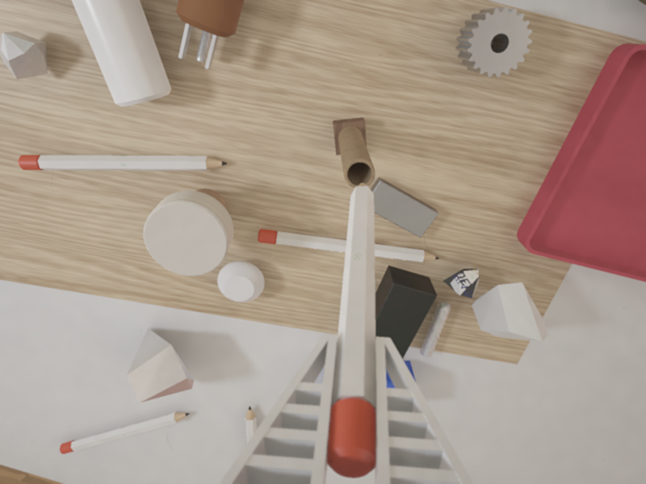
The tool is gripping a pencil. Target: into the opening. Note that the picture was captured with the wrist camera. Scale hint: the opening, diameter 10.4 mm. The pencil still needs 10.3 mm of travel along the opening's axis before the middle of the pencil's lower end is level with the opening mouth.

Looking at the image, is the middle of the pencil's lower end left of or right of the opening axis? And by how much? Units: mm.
right, 0.4 mm

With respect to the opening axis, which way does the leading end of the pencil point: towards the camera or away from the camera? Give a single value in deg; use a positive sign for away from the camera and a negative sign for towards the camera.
-3

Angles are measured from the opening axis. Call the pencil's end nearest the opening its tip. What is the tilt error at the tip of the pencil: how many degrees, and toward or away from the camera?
3° toward the camera

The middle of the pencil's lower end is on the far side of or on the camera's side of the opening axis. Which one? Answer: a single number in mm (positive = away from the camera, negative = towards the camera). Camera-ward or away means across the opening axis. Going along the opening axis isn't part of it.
0.5

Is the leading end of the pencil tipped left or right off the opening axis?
right
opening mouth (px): (359, 174)
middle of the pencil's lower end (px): (362, 183)
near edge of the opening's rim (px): (356, 162)
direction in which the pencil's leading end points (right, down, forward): [0.09, -0.53, 0.84]
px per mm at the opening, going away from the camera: 2.3
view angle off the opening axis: 19°
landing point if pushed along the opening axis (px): (360, 174)
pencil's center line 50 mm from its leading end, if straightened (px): (377, 239)
